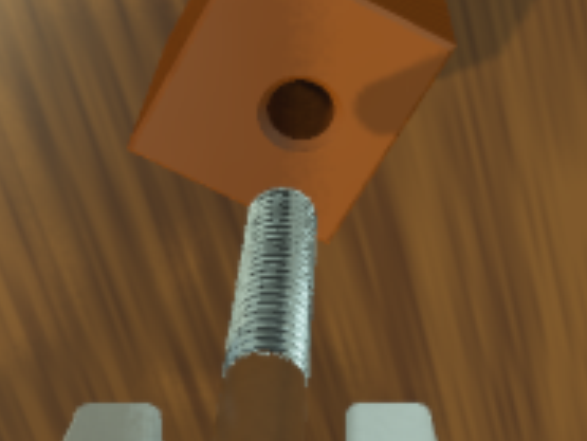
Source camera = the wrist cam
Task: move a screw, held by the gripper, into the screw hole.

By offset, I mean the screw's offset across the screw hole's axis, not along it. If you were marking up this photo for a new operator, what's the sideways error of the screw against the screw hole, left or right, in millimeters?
Left, 1.0 mm
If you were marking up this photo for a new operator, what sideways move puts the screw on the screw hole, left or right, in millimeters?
Right, 1.0 mm
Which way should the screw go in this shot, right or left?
It should go right.
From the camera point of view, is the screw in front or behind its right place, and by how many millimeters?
Behind, 4.8 mm
